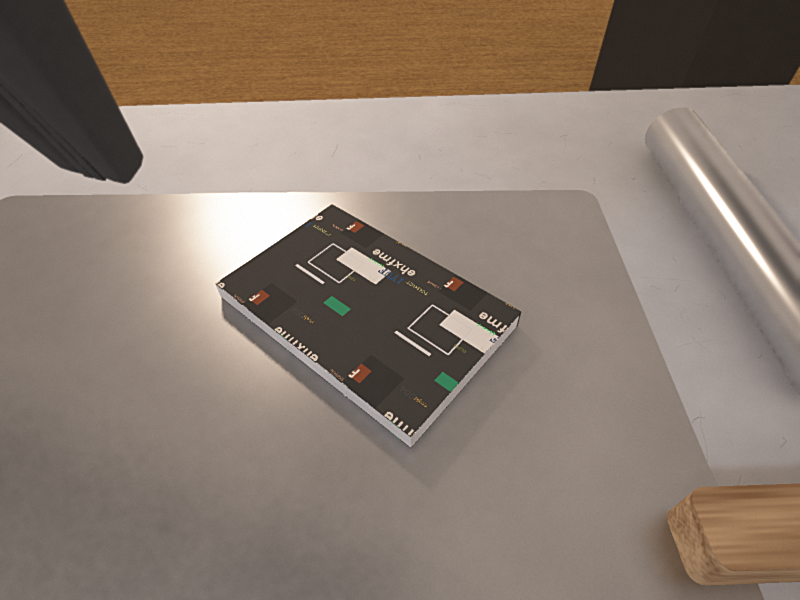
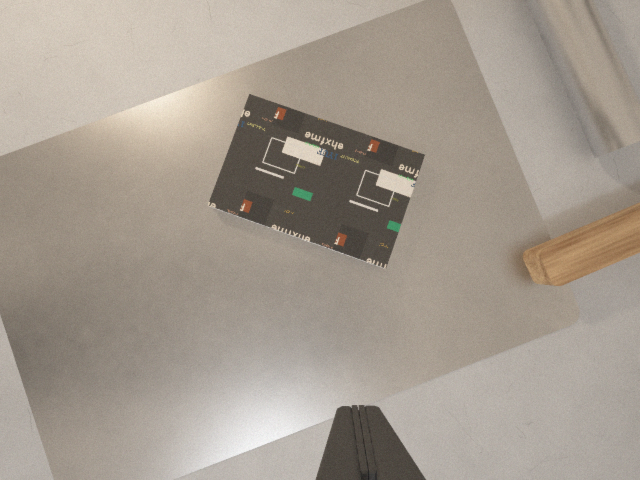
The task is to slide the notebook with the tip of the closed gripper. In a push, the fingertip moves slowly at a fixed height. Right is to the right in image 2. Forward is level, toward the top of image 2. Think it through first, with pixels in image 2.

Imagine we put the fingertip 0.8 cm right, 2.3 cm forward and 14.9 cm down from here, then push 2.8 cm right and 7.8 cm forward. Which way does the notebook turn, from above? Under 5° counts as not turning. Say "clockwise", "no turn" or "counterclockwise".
Center of mass: (316, 181)
Path: (348, 292) to (385, 183)
Looking along the push, its line passes 4.7 cm right of the center of mass.
Pushing on the right turns it counterclockwise.
Answer: counterclockwise
